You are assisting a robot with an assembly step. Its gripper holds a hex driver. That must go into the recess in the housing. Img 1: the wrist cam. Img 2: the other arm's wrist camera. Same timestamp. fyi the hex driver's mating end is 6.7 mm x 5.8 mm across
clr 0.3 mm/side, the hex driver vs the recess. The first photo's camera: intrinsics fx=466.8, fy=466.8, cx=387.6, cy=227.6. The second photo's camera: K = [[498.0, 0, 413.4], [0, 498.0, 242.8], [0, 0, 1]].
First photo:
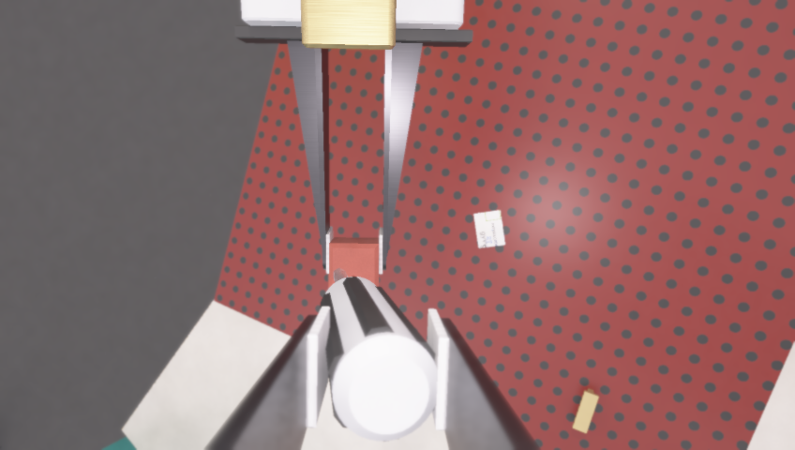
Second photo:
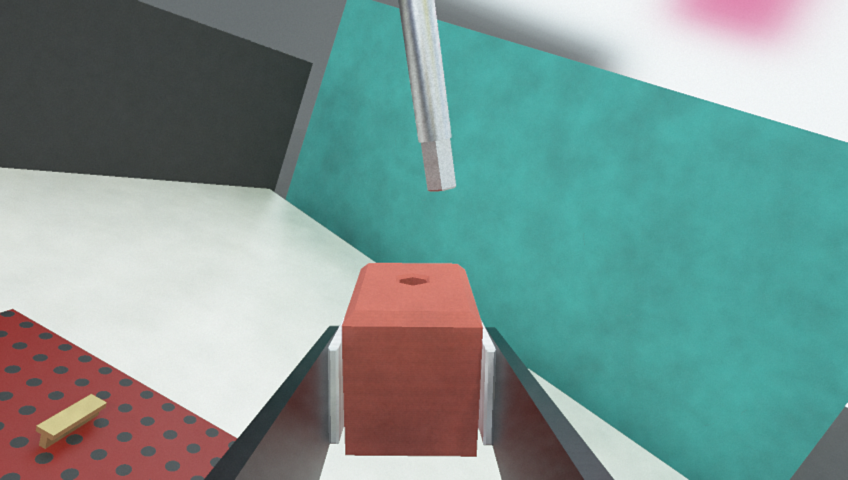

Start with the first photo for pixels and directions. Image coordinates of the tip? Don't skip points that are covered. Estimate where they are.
[339, 274]

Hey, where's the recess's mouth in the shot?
[353, 283]

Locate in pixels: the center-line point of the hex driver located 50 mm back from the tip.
[347, 294]

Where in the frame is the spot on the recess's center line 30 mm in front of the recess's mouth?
[349, 296]

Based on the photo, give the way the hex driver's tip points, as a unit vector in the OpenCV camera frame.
[-0.17, -0.07, 0.98]

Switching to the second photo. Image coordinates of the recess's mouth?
[412, 279]

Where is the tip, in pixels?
[441, 188]

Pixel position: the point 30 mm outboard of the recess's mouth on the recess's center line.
[414, 149]

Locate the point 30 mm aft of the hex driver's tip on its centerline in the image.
[420, 32]

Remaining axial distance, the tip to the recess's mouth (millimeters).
23 mm

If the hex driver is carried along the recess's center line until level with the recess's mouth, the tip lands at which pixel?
[439, 293]

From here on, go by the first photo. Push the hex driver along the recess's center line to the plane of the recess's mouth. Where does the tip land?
[343, 266]

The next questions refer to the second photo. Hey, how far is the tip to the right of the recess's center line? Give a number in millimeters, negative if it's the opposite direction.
6

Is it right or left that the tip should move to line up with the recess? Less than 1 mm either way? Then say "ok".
left

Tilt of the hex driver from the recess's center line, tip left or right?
right

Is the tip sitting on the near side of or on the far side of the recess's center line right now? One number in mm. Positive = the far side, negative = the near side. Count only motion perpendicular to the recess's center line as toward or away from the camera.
-9
